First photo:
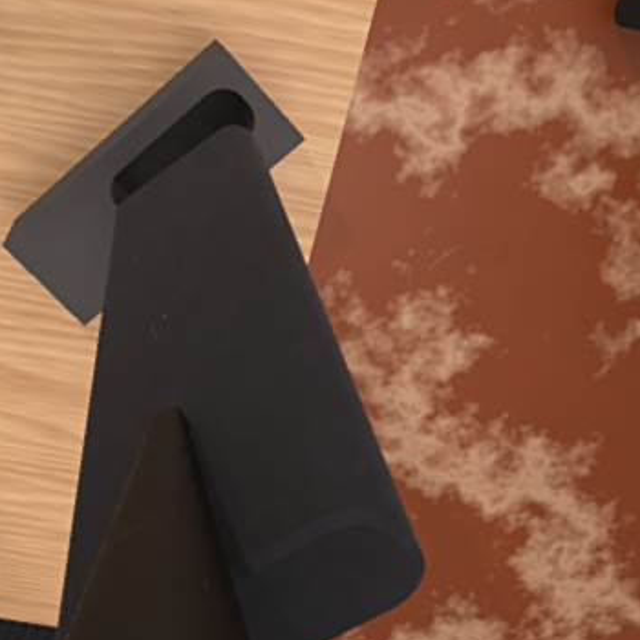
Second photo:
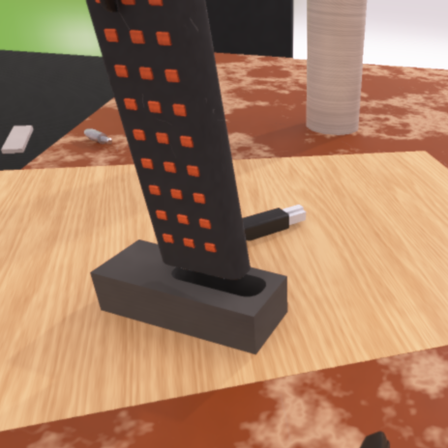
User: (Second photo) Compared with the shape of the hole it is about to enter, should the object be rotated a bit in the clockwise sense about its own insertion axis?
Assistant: No

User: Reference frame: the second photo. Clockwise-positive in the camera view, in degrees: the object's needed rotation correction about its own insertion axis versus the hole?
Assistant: -3.7°

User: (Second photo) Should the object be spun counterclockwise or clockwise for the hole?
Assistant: Counterclockwise

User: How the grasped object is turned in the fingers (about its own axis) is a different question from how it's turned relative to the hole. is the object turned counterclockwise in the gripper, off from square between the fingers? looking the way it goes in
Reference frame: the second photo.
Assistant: yes

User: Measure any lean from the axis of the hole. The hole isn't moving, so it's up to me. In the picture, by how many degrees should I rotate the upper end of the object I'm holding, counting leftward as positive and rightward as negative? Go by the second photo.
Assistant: -5.0°

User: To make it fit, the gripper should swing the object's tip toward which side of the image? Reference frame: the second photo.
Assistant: Left

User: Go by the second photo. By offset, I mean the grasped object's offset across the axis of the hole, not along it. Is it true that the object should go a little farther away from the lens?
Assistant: Yes

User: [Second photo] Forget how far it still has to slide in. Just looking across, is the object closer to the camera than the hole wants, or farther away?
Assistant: closer

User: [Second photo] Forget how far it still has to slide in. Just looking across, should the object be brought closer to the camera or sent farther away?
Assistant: farther away

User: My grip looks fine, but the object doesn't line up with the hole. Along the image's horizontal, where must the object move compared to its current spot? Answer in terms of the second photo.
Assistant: To the right of it.

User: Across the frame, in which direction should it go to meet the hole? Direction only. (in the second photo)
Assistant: right

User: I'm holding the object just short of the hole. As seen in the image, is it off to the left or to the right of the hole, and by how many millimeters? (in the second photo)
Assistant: To the left, 5.0 mm
